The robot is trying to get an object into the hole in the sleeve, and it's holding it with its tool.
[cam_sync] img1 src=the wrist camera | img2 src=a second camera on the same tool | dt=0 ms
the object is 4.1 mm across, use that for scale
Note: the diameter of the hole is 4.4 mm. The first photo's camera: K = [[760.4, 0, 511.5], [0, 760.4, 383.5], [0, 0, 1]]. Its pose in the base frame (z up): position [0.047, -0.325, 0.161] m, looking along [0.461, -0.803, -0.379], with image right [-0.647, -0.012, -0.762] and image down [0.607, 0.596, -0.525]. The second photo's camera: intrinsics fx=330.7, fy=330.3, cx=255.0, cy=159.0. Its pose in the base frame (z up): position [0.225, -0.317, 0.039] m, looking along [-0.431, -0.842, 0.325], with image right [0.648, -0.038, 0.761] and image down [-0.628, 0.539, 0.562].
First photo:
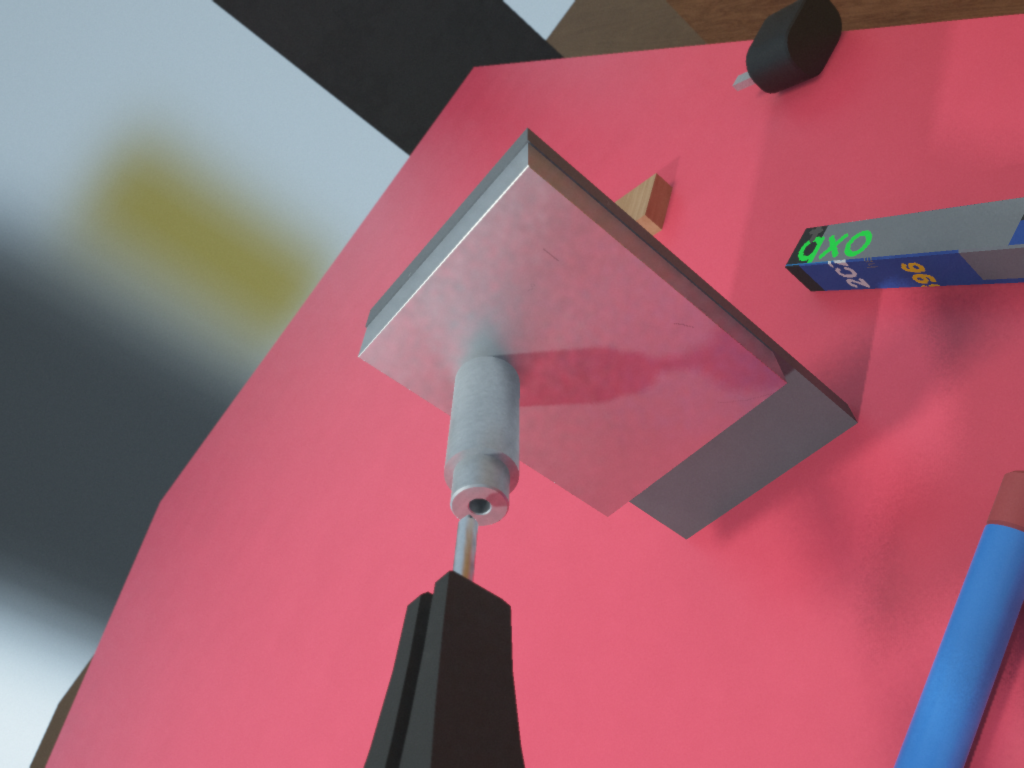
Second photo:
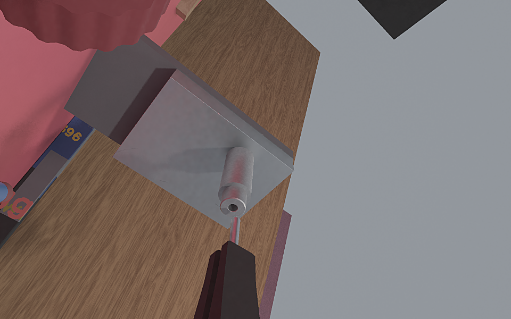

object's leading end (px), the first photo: [469, 516]
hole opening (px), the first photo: [479, 506]
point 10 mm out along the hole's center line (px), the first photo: [477, 544]
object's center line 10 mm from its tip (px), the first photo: [465, 554]
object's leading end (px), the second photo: [236, 216]
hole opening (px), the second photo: [232, 208]
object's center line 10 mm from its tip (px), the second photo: [234, 232]
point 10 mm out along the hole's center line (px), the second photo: [230, 223]
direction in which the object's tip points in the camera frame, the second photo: [0.02, -0.57, 0.82]
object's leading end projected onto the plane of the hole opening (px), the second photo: [236, 210]
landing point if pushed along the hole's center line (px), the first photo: [470, 501]

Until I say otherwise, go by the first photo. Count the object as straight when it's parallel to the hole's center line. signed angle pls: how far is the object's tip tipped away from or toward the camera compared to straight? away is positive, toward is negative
+2°

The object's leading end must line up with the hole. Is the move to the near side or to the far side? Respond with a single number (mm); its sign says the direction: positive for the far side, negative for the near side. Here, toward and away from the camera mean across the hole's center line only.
1.3

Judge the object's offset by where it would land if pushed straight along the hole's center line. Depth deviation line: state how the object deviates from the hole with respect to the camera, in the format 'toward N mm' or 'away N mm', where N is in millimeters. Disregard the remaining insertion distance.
toward 1.3 mm

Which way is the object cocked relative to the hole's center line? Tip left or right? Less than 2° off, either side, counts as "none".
none

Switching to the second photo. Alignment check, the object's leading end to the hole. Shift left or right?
left

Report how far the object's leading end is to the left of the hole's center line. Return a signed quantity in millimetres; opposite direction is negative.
-2.1
